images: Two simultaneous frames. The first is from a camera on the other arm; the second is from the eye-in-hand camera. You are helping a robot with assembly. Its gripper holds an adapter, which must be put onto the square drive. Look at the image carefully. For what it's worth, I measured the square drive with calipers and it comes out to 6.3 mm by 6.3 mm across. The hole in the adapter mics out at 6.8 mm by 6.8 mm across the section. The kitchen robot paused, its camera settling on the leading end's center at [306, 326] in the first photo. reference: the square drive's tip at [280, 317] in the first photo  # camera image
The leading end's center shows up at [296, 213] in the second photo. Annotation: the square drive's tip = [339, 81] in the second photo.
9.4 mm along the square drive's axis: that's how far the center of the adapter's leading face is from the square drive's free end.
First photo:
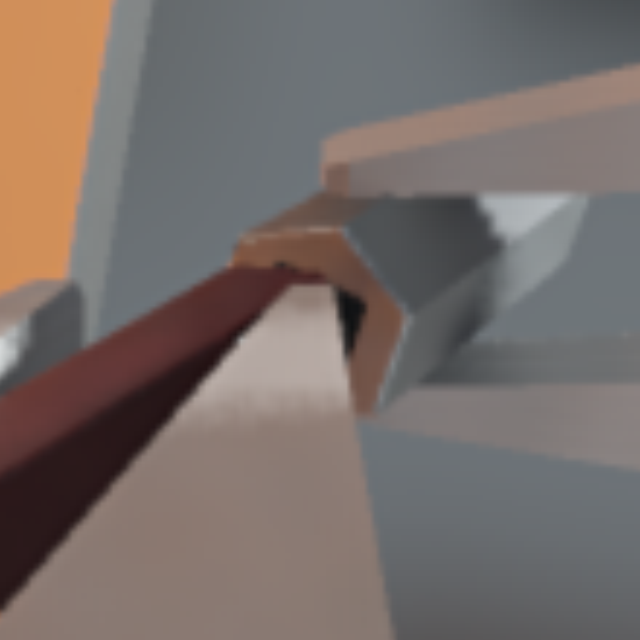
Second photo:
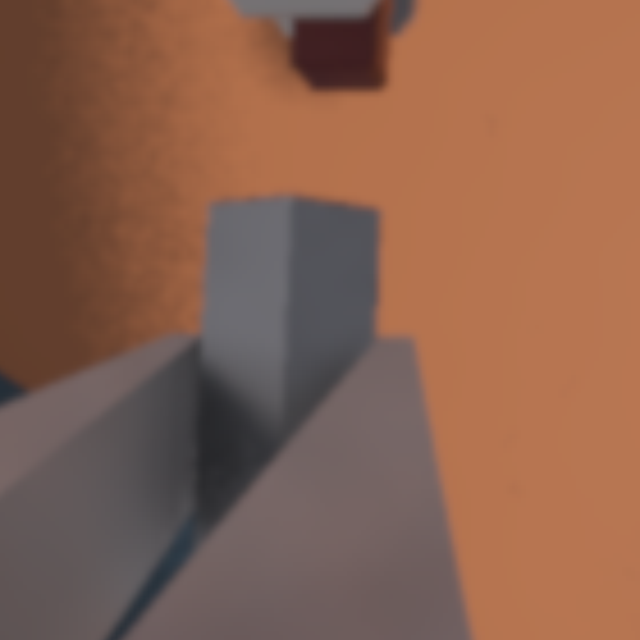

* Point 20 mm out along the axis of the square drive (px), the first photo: [393, 244]
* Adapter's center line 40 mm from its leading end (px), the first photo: [494, 200]
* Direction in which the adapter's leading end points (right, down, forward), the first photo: [-0.21, 0.18, -0.96]
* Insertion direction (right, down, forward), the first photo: [-0.21, 0.18, -0.96]
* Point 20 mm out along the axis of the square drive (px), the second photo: [326, 353]
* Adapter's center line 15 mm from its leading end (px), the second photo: [288, 418]
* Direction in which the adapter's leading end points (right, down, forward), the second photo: [0.00, -0.98, 0.20]
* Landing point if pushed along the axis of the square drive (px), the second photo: [303, 89]
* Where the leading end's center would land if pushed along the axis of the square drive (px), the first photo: [248, 365]

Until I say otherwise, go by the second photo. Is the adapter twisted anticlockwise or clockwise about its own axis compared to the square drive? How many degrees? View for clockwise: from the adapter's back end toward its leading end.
Anticlockwise, 20°

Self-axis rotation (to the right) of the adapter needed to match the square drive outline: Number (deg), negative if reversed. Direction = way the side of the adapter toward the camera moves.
20

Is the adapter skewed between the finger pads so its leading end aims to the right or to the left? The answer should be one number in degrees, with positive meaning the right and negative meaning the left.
0

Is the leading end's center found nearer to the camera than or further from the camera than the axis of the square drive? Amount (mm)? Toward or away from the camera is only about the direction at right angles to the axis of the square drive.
Further, 2.8 mm

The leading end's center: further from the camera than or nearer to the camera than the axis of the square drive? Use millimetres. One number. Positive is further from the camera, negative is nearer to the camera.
2.8

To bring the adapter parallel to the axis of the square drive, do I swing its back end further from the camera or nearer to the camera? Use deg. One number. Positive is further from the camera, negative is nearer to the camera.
0
